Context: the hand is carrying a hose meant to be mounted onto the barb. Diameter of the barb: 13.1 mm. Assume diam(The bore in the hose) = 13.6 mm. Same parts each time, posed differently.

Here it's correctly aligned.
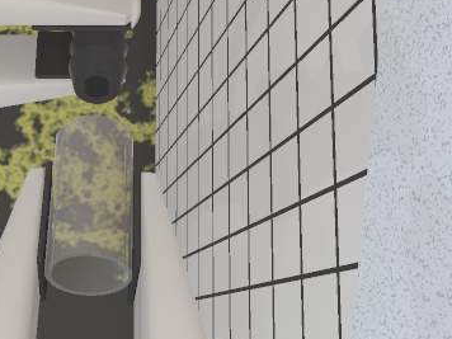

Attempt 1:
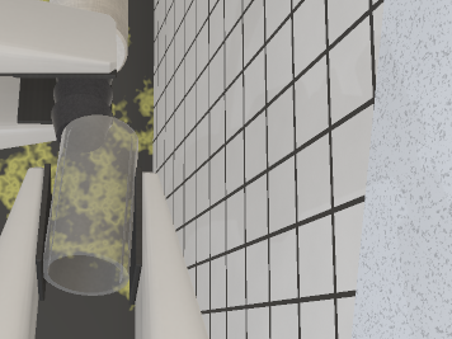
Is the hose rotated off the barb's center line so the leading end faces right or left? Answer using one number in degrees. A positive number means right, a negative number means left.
3
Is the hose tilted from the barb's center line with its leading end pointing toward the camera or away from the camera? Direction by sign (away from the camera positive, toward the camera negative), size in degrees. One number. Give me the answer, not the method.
0
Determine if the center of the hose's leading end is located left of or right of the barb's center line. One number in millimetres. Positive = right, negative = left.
4
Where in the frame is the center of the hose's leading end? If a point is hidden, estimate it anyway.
[99, 140]
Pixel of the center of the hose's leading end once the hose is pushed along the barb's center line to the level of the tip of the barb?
[100, 134]

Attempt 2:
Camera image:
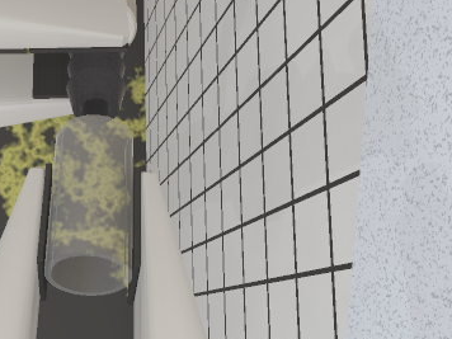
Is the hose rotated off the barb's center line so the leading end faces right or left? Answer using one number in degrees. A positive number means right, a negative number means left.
2
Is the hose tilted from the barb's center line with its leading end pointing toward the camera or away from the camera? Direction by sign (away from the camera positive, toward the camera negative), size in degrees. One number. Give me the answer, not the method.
1
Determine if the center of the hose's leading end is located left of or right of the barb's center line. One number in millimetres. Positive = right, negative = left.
0
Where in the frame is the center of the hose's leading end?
[94, 140]
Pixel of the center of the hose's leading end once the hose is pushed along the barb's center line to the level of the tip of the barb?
[94, 99]

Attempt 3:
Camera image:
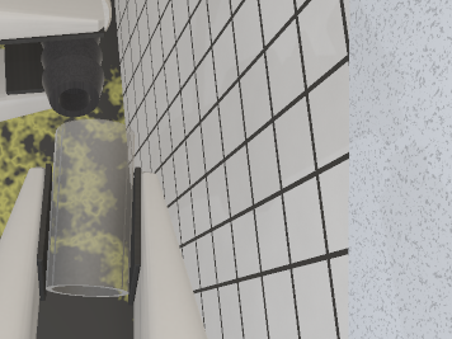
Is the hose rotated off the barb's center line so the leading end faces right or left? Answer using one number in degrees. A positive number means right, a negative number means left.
7
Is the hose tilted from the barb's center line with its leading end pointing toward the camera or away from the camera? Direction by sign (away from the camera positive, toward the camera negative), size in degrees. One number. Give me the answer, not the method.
-20
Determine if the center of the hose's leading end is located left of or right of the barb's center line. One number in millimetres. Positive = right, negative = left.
4
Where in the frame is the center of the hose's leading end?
[95, 133]
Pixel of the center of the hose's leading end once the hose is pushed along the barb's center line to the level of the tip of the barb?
[92, 105]

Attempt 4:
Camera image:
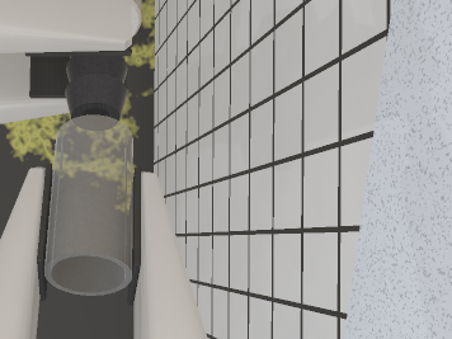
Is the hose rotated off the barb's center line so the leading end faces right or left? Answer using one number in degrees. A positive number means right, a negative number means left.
1
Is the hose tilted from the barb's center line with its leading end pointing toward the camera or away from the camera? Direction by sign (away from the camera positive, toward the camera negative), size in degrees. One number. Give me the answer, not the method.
8
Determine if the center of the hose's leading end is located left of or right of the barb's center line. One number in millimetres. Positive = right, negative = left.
0
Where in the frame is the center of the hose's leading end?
[94, 140]
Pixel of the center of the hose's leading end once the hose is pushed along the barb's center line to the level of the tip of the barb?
[94, 121]

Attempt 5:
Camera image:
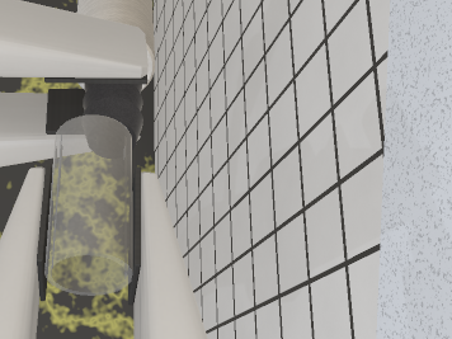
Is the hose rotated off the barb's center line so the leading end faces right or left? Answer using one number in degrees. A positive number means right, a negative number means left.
0
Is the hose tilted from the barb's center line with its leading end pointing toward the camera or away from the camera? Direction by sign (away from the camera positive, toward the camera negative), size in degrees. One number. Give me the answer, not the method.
-8
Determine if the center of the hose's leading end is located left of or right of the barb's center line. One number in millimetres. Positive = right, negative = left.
-4
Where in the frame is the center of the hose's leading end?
[93, 140]
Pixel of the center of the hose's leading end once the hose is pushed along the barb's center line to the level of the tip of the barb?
[93, 136]

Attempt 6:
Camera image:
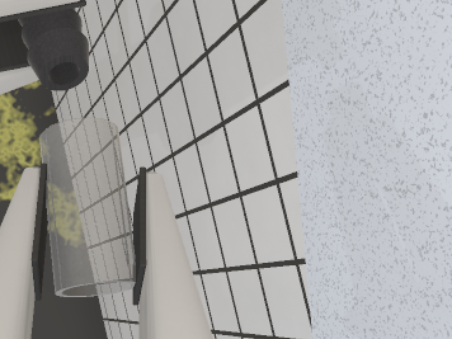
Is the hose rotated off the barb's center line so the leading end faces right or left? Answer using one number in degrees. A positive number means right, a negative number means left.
9
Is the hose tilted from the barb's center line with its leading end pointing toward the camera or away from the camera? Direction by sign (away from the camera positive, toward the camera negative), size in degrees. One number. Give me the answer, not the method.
-12
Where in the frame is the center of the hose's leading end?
[78, 133]
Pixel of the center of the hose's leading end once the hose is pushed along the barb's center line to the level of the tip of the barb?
[66, 88]

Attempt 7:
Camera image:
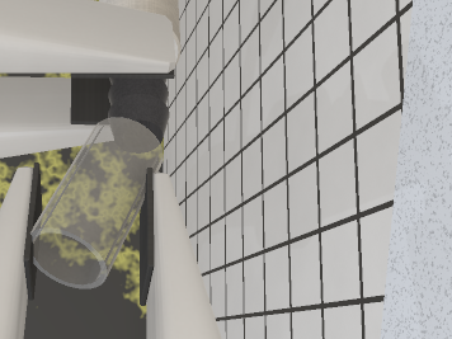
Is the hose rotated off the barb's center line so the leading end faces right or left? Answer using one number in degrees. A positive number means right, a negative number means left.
19
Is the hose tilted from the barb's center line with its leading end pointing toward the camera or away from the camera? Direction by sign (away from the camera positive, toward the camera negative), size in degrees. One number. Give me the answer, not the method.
8
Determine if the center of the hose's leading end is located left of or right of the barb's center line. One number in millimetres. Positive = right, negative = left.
-2
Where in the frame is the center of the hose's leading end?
[126, 147]
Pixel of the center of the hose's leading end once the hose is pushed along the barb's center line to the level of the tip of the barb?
[126, 137]
